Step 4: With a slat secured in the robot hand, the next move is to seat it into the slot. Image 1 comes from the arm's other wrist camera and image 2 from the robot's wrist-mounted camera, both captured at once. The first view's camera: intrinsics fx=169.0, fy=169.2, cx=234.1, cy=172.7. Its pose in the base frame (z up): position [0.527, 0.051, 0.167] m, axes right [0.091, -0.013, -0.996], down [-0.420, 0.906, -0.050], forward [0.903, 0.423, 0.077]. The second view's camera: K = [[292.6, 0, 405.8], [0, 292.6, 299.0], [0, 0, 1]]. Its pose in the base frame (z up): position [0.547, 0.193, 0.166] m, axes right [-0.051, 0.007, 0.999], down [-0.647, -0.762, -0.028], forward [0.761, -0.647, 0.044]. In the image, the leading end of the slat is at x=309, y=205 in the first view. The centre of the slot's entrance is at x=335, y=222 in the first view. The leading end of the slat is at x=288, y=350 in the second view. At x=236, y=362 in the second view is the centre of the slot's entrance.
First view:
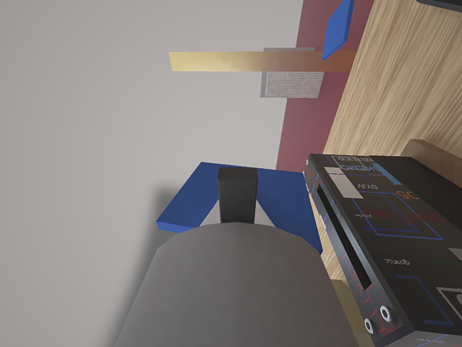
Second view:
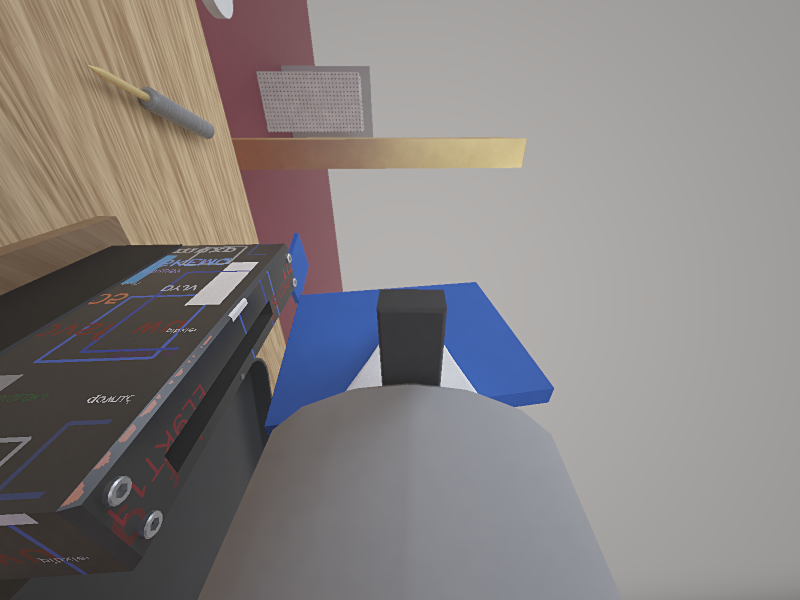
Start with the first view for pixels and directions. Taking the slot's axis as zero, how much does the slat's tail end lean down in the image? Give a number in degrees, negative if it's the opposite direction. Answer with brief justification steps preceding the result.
Leading end at x=309, y=205
50 mm back along its center line: x=229, y=194
If it were straight, that would be at x=227, y=200
The difference has a component of 6.2 px up in the image
At about 1.57 px/mm, that's 6.2 / 1.57 = 3.9 mm
Its tail end leans asin(3.9 / 50) = 4° that way, so its leading end points down in the image
Answer: -4
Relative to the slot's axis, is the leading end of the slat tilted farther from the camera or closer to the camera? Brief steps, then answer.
If it were straight, the slat would be seen about 70° from end-on
It's seen about 75° from end-on
Its tail end leans 75 - 70 = 5° farther from the camera, so its leading end points closer to the camera
Answer: closer
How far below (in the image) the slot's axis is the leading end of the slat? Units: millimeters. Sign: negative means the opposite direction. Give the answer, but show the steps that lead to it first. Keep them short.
Leading end at x=309, y=205, slot at x=335, y=222
Gap along the axis ≈ 13.2 mm
Pushed straight in, it lands at x=331, y=206
Its miss has a component of 16.0 px up in the image
Scale that way ≈ 1.76 px/mm
Offset = 16.0 / 1.76 = 9.1 mm
Answer: -9.1
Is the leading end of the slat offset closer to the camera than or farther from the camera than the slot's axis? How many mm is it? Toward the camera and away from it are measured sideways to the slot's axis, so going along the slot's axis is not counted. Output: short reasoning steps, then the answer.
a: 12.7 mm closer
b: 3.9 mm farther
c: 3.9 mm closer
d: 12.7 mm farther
The first view: leading end at x=309, y=205, slot at x=335, y=222
The second view: leading end at x=288, y=350, slot at x=236, y=362
Let g be the gap along the axis, d the offset away from the first view's camera, and s the offset downward in the first view
s ≈ -9.1 mm
In the first view it looks 13.4 mm out along the axis: 0.9 g + 0.44 d + 0.02 s = 13.4
In the second view it looks -3.6 mm across the axis (down is positive): -1.0 d - 0.03 s = -3.6
Solving: g = 13.2 mm, d = 3.9 mm
Answer: b
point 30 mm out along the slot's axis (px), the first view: x=282, y=219
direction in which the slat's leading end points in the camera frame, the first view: [0.98, 0.11, -0.16]
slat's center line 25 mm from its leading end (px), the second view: x=359, y=343
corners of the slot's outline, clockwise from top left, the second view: x=269, y=300, x=273, y=314, x=177, y=473, x=164, y=455
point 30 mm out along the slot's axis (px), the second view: x=330, y=359
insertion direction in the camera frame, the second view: [-1.00, 0.03, -0.04]
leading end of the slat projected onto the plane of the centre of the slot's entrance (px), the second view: x=250, y=351
